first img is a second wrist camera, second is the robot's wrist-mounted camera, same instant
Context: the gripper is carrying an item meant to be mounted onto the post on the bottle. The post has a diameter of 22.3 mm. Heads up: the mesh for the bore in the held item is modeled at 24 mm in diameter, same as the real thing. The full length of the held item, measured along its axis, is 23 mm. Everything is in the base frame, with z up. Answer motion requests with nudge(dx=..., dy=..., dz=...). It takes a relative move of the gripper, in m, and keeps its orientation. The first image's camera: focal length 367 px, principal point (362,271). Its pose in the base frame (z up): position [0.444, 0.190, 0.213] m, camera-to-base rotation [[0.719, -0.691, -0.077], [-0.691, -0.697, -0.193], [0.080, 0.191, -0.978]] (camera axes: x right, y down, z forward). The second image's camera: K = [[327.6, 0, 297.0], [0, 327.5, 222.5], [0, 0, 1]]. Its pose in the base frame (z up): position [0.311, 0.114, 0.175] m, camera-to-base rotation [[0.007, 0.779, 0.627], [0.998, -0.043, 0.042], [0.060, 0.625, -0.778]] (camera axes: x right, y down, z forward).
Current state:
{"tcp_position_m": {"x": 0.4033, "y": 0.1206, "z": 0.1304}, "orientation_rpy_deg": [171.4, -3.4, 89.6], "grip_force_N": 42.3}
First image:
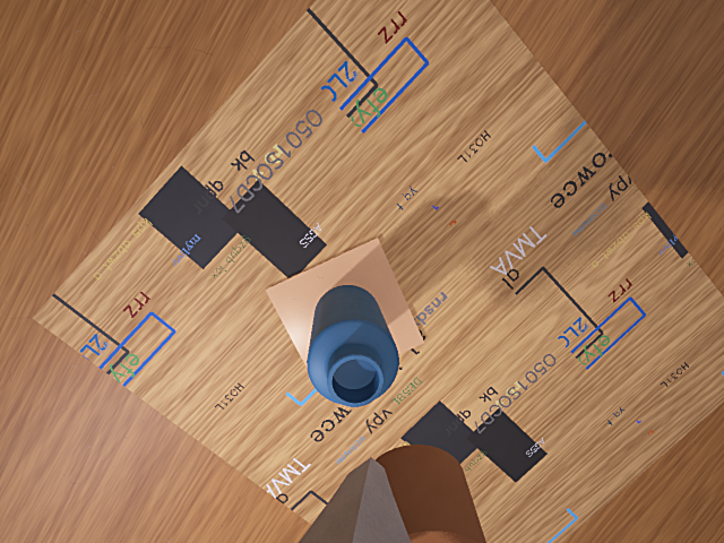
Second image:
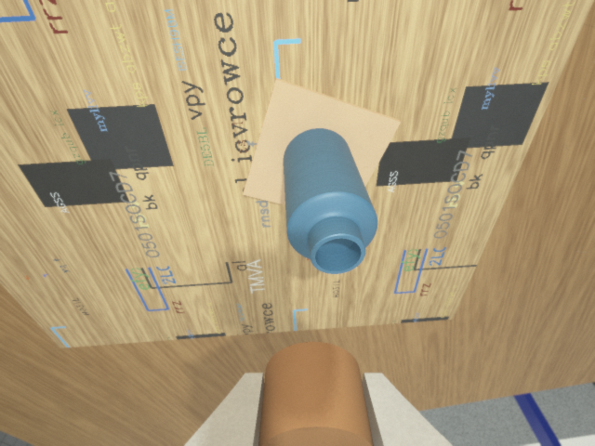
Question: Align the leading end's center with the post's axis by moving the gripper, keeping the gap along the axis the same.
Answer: nudge(dx=-0.0042, dy=0.0144, dz=0.0000)
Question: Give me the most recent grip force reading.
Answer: 42.3 N
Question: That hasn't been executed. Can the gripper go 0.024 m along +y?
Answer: nudge(dx=0.0000, dy=0.0240, dz=0.0000)
